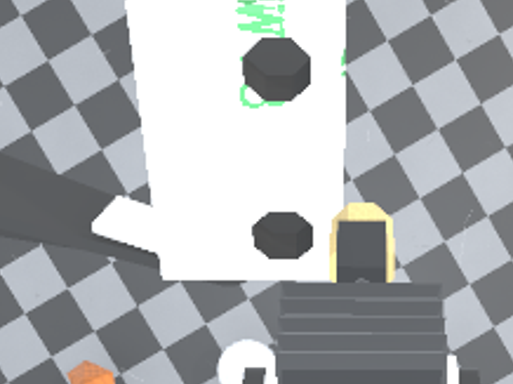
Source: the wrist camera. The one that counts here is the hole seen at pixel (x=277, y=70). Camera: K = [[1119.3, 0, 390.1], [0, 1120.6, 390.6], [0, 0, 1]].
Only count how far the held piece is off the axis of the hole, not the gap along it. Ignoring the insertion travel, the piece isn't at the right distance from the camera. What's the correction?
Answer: Bring it closer to the camera.
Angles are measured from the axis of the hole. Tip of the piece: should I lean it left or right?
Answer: Left.
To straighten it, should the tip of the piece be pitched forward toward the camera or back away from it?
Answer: The tip should be pitched forward toward the camera.
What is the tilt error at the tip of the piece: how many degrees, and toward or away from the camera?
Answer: 3° away from the camera
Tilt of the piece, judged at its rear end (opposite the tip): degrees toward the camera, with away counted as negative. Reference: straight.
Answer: 3°
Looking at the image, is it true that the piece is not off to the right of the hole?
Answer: No
